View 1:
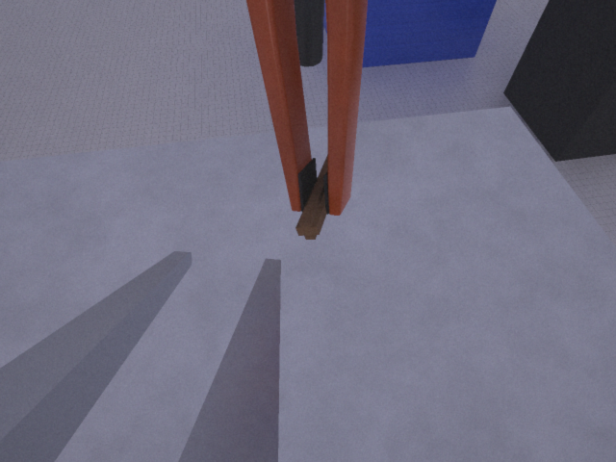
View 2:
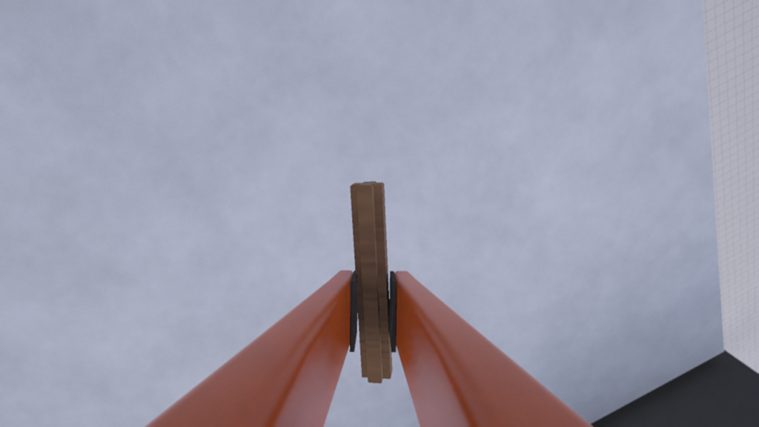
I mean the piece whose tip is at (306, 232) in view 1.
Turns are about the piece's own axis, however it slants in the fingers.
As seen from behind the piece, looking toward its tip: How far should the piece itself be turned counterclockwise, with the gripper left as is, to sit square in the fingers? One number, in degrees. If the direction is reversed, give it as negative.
10

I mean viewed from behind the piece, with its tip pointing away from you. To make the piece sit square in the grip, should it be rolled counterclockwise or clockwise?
counterclockwise

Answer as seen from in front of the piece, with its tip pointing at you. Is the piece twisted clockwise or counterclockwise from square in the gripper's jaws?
counterclockwise

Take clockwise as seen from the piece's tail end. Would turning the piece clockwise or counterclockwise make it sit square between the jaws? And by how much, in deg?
counterclockwise, 10°
